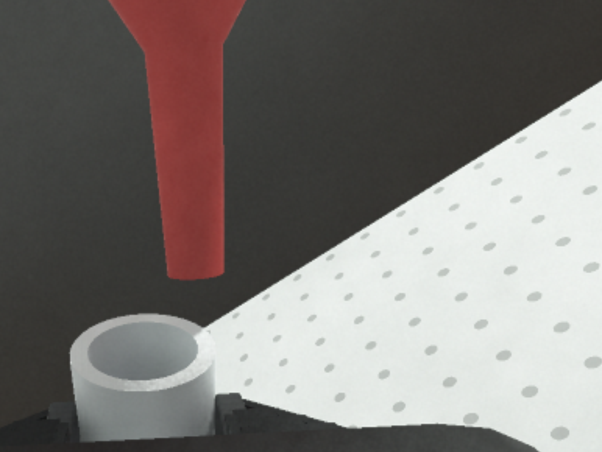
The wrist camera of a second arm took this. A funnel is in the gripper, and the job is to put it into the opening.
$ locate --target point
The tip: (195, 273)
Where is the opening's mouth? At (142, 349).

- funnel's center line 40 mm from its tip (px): (182, 36)
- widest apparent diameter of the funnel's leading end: 56 px
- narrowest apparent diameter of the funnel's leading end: 11 px
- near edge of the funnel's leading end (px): (196, 279)
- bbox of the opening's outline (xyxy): [87, 321, 198, 380]
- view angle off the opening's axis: 58°
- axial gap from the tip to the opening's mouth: 9.7 mm
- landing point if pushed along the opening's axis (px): (195, 319)
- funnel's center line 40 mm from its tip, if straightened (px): (196, 33)

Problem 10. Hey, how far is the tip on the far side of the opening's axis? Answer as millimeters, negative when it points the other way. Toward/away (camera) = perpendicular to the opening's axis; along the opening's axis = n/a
10.7

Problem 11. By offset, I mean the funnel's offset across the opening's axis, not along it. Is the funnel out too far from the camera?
Yes

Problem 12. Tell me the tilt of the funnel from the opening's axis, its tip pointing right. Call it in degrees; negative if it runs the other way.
3

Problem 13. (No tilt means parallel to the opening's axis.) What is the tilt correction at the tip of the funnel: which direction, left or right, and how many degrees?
Left, 3°

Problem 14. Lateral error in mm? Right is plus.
10.1 mm

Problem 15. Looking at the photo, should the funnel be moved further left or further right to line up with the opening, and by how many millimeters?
Further left, 10.1 mm

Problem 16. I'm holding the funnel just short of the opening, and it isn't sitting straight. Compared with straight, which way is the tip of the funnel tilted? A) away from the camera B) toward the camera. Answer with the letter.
B
